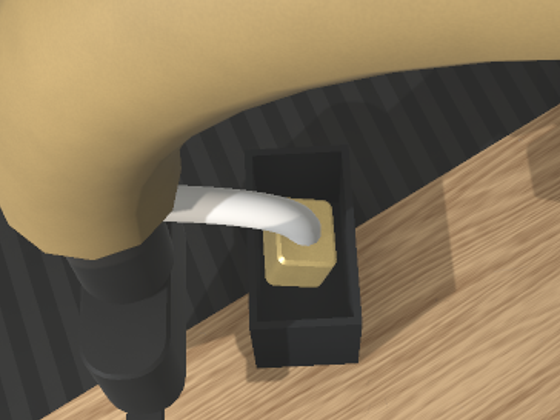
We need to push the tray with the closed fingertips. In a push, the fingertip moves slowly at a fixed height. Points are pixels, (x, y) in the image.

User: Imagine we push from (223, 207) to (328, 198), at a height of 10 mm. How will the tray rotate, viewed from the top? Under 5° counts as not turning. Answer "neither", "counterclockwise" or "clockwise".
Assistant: clockwise

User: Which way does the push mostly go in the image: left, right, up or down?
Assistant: right
